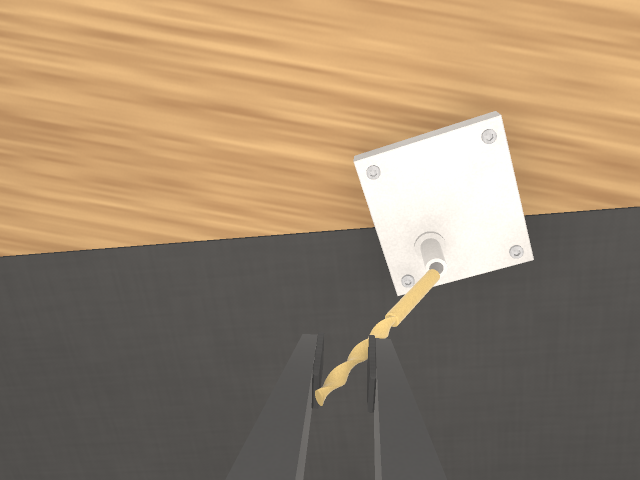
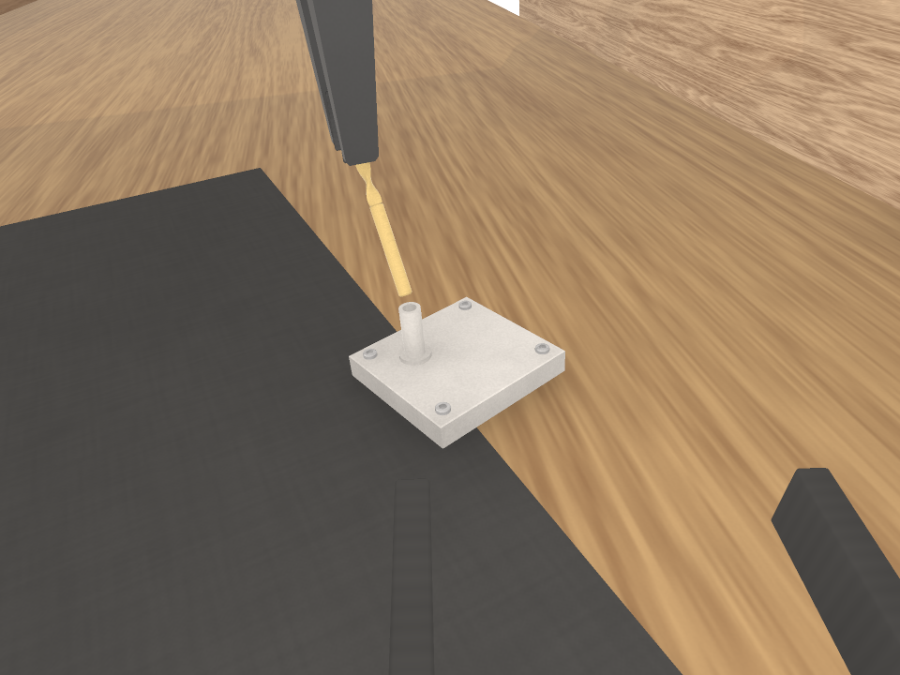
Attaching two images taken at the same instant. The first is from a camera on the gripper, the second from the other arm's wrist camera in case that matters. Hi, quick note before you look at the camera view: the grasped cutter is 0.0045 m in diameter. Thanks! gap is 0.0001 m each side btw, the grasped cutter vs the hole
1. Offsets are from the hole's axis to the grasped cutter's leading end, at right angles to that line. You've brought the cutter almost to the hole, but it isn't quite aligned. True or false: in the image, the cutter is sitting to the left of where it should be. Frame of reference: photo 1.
True

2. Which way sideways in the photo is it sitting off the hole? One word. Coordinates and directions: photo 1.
left

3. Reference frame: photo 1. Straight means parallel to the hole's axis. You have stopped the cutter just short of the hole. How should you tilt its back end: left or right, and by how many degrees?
Right, 29°
